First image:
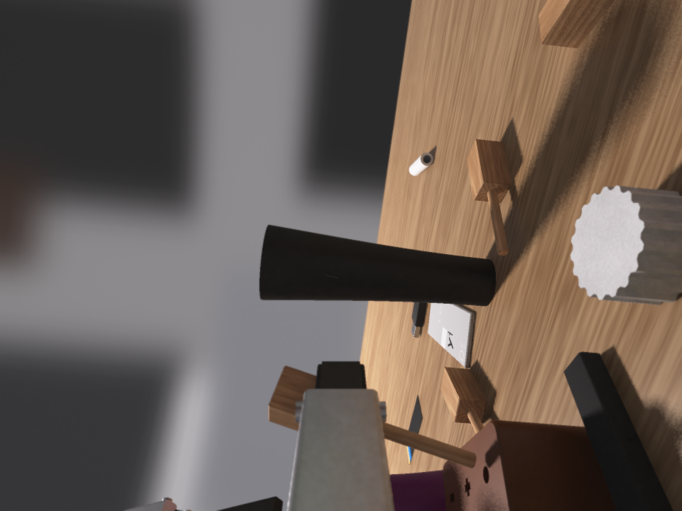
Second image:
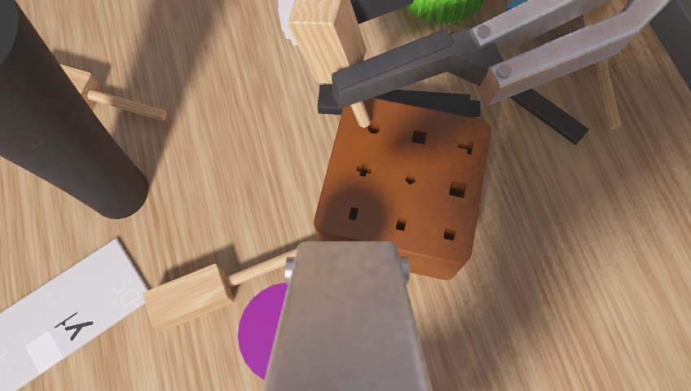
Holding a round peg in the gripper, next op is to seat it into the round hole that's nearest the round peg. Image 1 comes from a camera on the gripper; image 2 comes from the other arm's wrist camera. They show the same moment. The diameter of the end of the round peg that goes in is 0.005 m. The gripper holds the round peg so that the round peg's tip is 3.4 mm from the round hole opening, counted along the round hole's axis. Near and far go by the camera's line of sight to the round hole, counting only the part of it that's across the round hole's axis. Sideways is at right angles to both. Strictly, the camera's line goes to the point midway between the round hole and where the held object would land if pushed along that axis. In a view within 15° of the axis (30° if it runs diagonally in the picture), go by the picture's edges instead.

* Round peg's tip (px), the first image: (473, 461)
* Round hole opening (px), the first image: (486, 474)
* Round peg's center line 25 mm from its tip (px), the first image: (402, 436)
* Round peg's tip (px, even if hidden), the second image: (364, 122)
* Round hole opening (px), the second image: (373, 128)
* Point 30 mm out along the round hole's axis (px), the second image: (376, 92)
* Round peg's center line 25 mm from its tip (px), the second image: (350, 88)
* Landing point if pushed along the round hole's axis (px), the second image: (364, 126)
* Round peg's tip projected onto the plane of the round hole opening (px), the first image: (484, 461)
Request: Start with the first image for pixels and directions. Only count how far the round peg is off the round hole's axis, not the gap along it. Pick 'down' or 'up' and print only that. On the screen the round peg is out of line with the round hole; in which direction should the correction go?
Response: down
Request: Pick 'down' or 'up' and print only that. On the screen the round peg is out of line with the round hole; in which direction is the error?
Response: up
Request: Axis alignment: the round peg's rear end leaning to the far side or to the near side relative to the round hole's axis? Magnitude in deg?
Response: Far side, 1.7°
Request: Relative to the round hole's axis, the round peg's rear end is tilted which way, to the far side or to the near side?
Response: Far side
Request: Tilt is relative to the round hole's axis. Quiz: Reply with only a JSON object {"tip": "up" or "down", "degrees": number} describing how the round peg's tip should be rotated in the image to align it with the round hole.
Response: {"tip": "up", "degrees": 14.0}
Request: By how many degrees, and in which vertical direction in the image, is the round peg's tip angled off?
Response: 14.0° down
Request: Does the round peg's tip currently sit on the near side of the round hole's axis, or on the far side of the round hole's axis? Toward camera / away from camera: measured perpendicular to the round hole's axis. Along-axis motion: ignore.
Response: Far side
